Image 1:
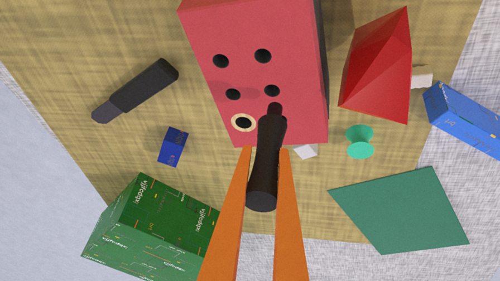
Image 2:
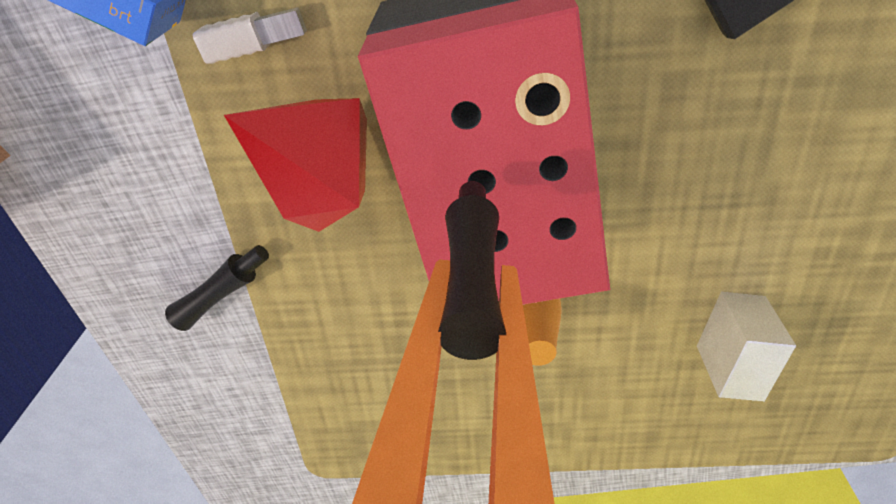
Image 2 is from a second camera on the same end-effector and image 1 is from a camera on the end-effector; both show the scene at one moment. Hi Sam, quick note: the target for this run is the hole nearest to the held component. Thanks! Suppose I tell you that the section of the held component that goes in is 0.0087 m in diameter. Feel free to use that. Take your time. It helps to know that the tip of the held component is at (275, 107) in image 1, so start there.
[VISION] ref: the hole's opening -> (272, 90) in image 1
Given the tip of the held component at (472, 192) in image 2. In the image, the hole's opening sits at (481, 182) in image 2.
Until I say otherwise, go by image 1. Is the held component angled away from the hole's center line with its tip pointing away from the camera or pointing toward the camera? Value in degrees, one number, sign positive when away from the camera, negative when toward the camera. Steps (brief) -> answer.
If it were straight, the held component would be seen about 43° from end-on
It's seen about 41° from end-on
Its tail end leans 43 - 41 = 2° toward the camera, so its tip points away from the camera
So: 2

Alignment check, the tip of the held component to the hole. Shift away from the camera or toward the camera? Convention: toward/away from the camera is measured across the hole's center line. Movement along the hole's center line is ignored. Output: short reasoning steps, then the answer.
Image 1: tip at (275, 107), hole at (272, 90)
Image 2: tip at (472, 192), hole at (481, 182)
Let g be the gap along the axis, d the offset away from image 1's camera, and s the offset to the right in image 1
s ≈ 3.5 mm
In image 1 it looks 9.0 mm out along the axis: 0.65 g + 0.76 d - 0.01 s = 9.0
In image 2 it looks 3.1 mm out along the axis: 0.47 g - 0.87 d - 0.14 s = 3.1
Solving: g = 11.5 mm, d = 2.1 mm
So: toward
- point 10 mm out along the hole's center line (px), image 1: (270, 101)
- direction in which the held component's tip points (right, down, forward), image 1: [0.14, -0.71, 0.69]
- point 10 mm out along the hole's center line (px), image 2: (482, 196)
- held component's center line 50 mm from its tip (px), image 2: (472, 293)
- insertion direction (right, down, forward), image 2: [0.01, -0.57, 0.82]
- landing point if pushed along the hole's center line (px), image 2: (472, 175)
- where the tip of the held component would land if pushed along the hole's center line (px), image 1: (277, 94)
